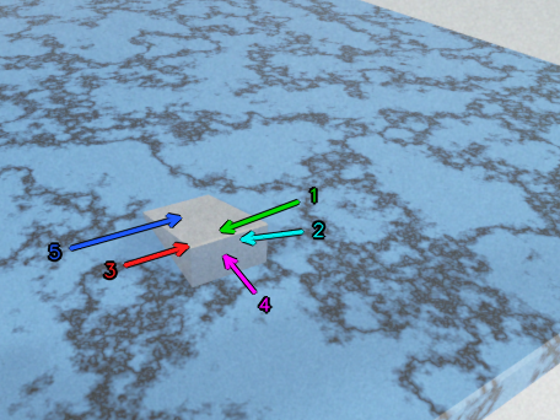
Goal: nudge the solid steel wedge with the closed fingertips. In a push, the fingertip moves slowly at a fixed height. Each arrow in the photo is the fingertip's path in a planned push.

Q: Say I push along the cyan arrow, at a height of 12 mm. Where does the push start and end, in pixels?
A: From (301, 231) to (243, 239)

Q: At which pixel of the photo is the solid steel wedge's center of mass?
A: (208, 234)

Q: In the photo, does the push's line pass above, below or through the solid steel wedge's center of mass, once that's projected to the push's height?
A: Below it

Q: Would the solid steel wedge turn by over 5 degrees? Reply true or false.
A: true
